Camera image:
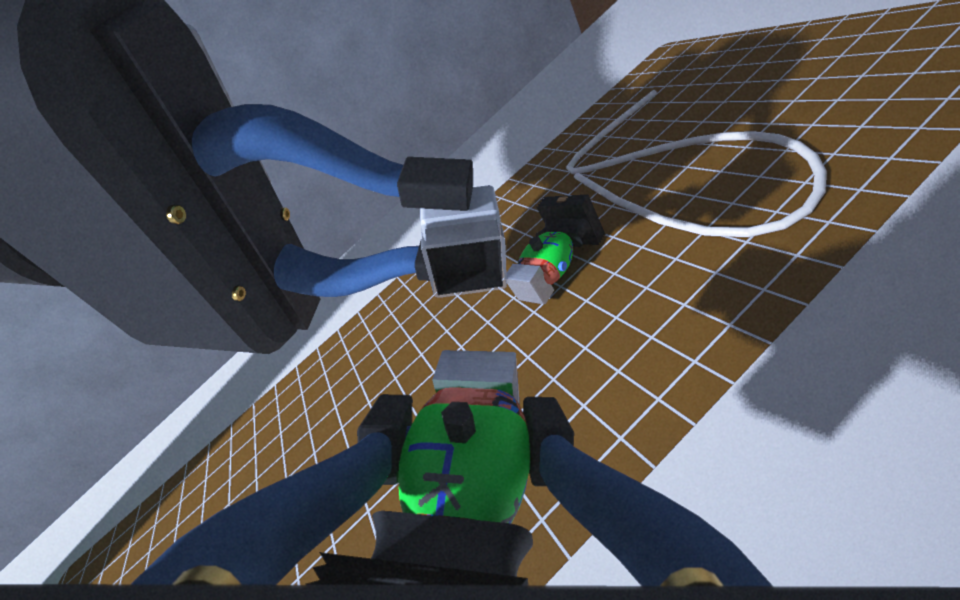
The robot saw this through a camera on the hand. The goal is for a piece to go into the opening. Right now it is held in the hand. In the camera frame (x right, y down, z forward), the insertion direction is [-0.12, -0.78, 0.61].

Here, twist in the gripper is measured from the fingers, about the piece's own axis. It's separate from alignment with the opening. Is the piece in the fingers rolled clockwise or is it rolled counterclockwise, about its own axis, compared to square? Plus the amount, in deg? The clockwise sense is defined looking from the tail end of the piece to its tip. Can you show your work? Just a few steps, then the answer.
Across its tip, its midline runs from [450, 374] to [516, 377]
Square in the fingers, that would run from [449, 371] to [516, 380]
So it's rolled about 8° counterclockwise
Answer: Counterclockwise, 8°
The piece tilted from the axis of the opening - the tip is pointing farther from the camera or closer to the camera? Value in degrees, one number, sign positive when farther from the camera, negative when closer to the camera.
17
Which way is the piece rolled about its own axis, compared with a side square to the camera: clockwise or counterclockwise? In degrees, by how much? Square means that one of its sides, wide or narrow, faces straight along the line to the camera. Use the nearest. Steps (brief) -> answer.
Across its tip, its midline runs from [450, 374] to [516, 377]
Square to the camera, that would run from [449, 368] to [515, 382]
So it's rolled about 14° counterclockwise
Answer: Counterclockwise, 14°
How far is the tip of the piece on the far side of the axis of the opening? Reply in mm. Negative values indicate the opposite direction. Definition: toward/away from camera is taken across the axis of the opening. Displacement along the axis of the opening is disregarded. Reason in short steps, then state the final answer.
Tip at [482, 375], opening at [467, 269]
Gap along the axis ≈ 28.1 mm
Pushed straight in, it lands at [472, 295]
Its miss has a component of 27.2 px farther from the camera
Scale that way ≈ 2.14 px/mm
Offset = 27.2 / 2.14 = 12.7 mm
Answer: 12.7
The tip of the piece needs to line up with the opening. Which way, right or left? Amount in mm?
Left, 0.6 mm
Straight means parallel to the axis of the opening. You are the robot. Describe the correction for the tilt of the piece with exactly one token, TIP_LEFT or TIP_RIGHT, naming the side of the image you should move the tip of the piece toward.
TIP_LEFT
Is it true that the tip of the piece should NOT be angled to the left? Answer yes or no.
no
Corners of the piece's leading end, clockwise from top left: [444, 350], [514, 351], [518, 399], [454, 396]
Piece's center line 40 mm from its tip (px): [451, 527]
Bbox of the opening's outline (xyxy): [425, 238, 503, 295]
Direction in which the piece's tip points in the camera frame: [0.14, -0.59, 0.80]
